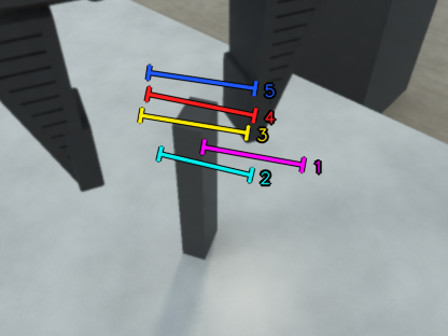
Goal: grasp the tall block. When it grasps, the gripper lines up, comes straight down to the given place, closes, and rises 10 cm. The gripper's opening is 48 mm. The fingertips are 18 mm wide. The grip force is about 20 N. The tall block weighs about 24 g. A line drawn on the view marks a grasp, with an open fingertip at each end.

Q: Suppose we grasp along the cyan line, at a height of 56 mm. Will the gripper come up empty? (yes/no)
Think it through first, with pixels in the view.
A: Open fingertips: (159, 153) and (250, 175)
Way in: clear.
The fingers overlap it by 38 mm from their tips.
Width at the pads: 12 mm
Once gripped, the pads press on it head-on.
Weight: about 24 g
Center of mass: (198, 186), 7 mm horizontally from the middle of where it's gripped
The pads can hold that.
Answer: no
